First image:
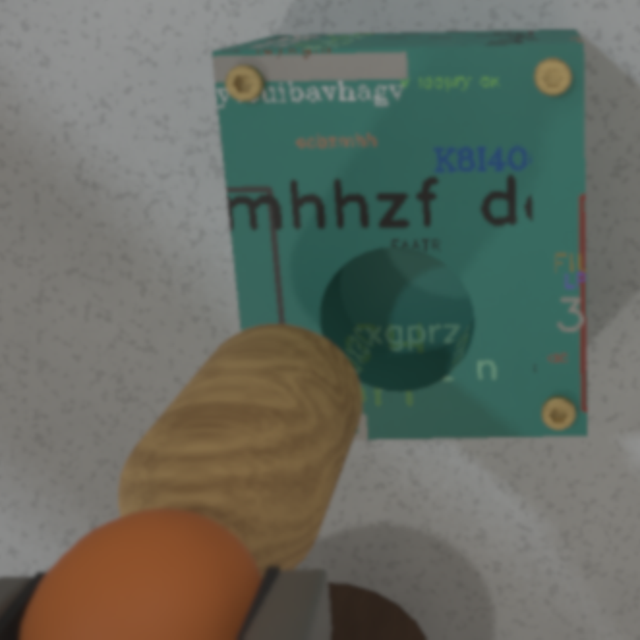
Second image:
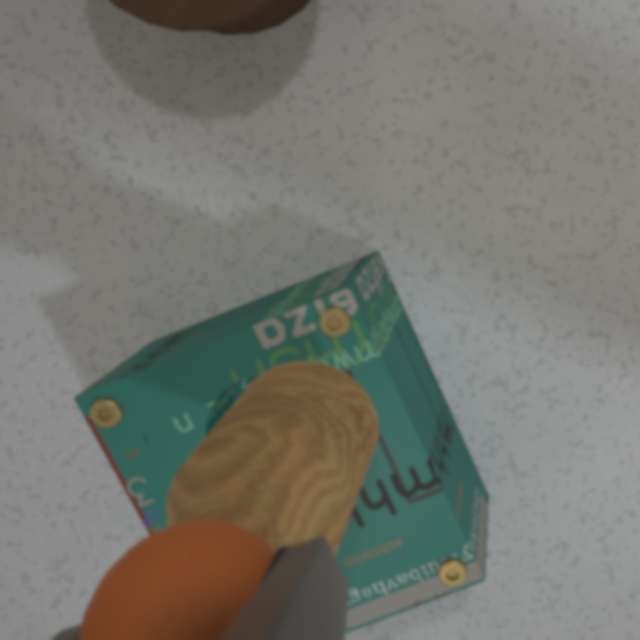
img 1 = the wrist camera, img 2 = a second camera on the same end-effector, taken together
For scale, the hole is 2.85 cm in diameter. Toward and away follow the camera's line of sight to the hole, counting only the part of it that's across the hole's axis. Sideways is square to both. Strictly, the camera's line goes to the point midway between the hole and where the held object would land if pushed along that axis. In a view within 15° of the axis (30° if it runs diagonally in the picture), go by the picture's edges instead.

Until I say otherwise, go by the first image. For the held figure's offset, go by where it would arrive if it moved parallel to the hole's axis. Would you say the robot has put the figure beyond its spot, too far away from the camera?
Yes

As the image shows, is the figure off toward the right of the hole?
No

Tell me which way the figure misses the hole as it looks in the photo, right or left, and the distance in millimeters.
Left, 11.6 millimeters
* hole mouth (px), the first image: [397, 320]
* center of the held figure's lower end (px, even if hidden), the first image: [281, 398]
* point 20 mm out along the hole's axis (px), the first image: [377, 368]
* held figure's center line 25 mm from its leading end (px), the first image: [233, 482]
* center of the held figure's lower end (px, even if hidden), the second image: [308, 426]
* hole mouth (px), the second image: [272, 436]
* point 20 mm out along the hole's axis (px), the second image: [241, 483]
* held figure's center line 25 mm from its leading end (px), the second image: [266, 498]
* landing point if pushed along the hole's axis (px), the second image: [331, 387]
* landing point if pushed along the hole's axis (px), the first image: [310, 349]

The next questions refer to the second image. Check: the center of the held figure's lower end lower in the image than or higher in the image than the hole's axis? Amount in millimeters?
higher, 11.1 mm

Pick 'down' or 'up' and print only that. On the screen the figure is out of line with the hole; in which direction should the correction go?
down
